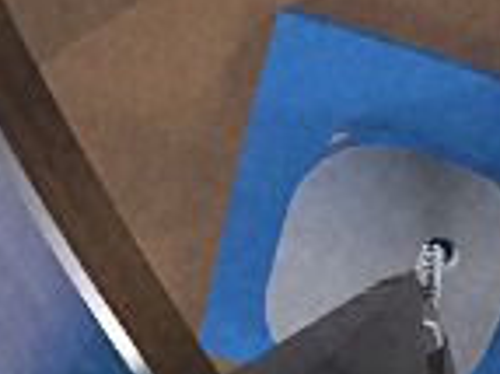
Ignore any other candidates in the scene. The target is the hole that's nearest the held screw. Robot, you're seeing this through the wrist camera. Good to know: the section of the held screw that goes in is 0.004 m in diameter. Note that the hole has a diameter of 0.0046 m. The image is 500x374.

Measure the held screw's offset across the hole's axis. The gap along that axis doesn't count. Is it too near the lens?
Yes
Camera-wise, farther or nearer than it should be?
Nearer
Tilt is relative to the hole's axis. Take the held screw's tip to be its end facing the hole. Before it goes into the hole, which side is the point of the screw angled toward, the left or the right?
It's angled toward the right.
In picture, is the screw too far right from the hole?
No
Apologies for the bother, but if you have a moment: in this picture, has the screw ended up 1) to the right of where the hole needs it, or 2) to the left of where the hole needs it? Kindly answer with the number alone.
2
